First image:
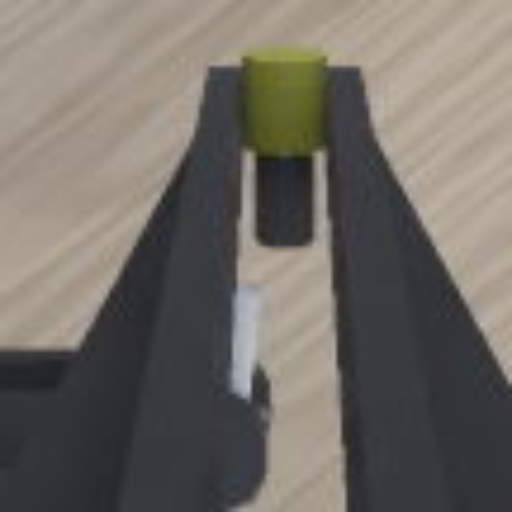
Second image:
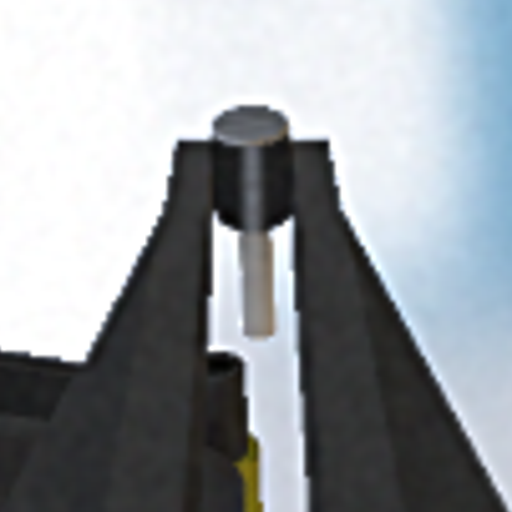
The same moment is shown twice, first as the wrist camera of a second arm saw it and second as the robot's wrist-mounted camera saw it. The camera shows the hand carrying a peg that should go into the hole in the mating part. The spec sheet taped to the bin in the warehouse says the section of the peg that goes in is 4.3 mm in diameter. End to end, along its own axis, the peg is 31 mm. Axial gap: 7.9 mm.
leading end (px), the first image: x=246, y=283
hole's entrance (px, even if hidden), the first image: x=284, y=241
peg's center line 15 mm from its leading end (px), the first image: x=235, y=387
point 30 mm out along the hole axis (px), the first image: x=284, y=457
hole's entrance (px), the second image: x=215, y=364
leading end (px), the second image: x=259, y=331
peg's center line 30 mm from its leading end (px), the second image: x=250, y=127
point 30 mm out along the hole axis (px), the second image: x=205, y=158
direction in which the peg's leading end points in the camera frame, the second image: [0.05, 0.92, 0.40]
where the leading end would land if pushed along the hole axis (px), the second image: x=261, y=385
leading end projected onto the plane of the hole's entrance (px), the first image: x=246, y=227

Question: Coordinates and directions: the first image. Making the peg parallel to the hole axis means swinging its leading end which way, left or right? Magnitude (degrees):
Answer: left, 6°

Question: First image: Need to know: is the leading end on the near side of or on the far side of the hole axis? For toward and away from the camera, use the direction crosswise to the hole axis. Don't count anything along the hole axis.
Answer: far side

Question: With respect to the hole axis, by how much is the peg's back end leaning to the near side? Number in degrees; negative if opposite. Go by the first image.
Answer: 0

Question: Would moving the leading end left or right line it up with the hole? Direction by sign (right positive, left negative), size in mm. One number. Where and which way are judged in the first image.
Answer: 5.1

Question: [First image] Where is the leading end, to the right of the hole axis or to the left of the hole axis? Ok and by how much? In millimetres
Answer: left, 5.1 mm
